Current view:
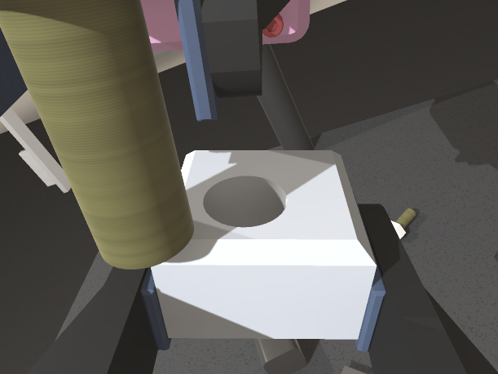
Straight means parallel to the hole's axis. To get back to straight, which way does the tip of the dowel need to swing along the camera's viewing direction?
Away from the camera
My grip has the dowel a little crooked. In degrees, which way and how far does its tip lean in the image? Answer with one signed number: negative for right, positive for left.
-4°
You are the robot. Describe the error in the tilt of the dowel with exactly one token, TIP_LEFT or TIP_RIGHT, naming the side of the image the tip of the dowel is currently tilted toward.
TIP_RIGHT
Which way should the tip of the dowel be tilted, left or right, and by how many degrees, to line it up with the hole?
Left, 4 degrees
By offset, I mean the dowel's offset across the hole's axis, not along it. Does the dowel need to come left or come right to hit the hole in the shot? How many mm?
Right, 11.7 mm
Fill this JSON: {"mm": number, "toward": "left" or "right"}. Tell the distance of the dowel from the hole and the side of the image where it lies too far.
{"mm": 11.7, "toward": "left"}
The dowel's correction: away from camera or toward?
Away from the camera.
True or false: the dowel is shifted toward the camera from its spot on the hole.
True
